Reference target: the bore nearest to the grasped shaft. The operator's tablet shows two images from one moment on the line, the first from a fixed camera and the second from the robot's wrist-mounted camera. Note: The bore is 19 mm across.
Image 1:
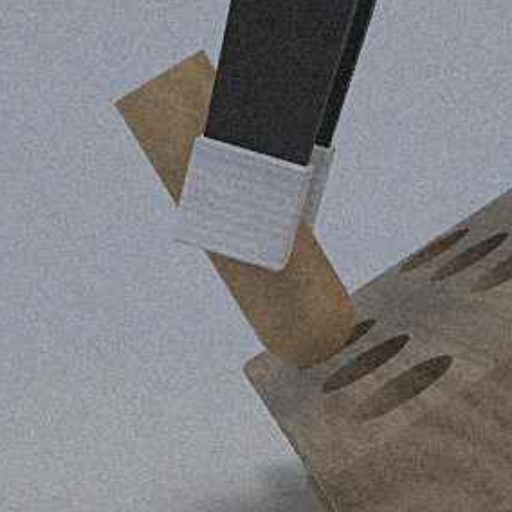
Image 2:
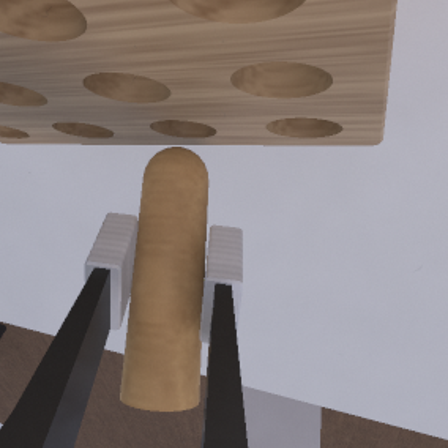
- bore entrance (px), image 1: [365, 363]
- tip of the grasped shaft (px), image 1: [328, 357]
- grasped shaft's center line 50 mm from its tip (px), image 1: [186, 123]
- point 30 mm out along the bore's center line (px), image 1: [277, 225]
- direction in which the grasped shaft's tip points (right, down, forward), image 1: [0.51, 0.84, 0.18]
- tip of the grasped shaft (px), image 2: [178, 148]
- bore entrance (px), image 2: [183, 129]
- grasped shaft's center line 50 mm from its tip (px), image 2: [163, 351]
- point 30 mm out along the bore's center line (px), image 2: [171, 244]
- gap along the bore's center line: 4.1 mm
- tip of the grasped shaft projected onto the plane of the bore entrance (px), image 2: [179, 134]
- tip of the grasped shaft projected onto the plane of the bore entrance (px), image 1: [340, 375]
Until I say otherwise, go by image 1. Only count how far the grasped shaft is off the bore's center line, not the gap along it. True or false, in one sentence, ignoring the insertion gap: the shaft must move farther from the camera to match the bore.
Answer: False, it must not move farther from the camera.
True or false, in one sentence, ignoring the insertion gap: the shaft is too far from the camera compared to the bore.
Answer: True, it is too far from the camera.
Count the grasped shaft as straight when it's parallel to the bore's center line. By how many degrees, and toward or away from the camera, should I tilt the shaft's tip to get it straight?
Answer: 2 degrees, toward the camera.
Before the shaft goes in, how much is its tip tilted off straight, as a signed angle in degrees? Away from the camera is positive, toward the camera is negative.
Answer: +2°
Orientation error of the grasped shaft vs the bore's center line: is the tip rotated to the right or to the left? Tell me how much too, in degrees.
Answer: left, 1°
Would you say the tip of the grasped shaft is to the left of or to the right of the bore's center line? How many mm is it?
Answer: left, 5.1 mm
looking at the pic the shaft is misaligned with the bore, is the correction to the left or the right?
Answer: to the right
